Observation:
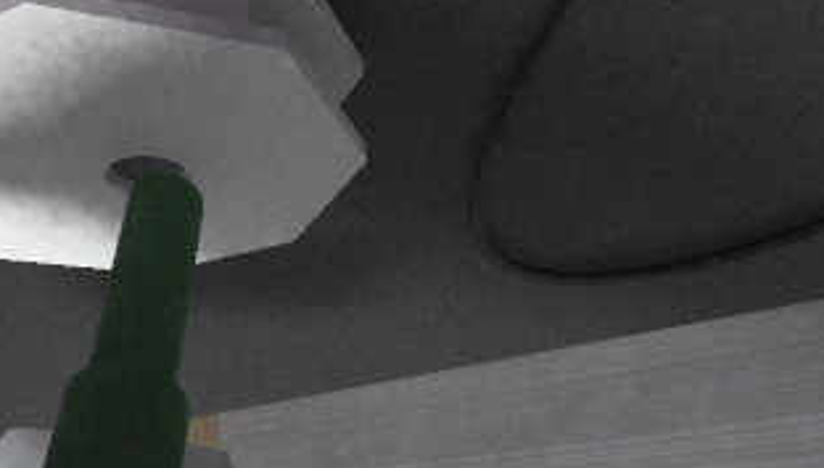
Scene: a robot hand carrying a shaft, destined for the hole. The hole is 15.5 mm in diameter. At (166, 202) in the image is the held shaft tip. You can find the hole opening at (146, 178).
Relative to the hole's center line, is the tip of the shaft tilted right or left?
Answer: right
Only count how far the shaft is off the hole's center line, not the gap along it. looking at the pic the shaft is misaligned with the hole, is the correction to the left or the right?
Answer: to the left
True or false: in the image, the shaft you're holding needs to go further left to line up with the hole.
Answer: True
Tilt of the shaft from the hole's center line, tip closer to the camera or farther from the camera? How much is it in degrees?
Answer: farther, 26.7°
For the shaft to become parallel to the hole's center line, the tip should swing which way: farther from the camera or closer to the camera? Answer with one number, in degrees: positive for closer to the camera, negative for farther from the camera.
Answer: 26.7
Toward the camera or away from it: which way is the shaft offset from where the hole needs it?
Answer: Toward
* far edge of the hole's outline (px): (146, 196)
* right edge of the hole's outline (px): (185, 178)
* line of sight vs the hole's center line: 62.5°
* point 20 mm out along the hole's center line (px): (146, 275)
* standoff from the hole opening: 6 mm
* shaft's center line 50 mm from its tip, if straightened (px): (168, 458)
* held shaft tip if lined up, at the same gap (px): (146, 206)
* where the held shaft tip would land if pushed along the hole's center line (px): (166, 174)
